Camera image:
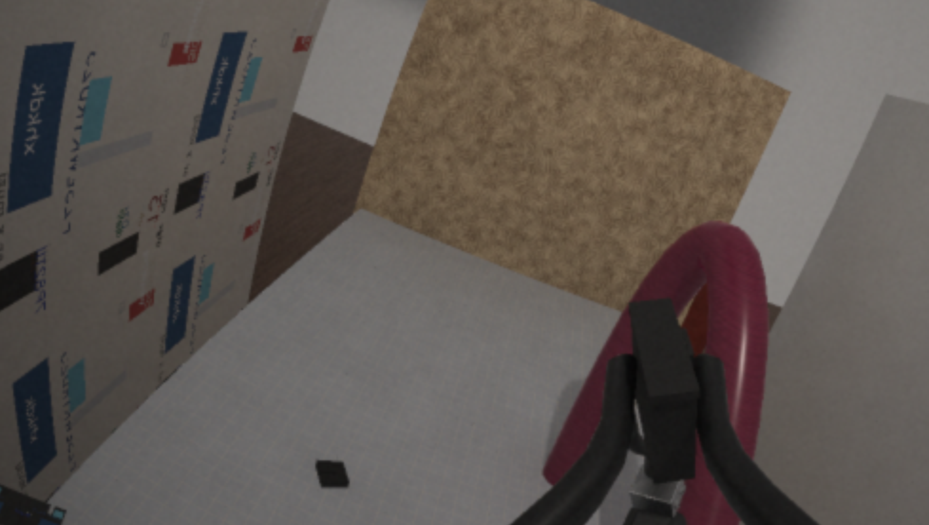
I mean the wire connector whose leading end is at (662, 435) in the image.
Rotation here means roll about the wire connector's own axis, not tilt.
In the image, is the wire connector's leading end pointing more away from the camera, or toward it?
Away
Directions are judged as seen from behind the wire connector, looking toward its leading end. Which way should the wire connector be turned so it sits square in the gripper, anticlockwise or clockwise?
Clockwise
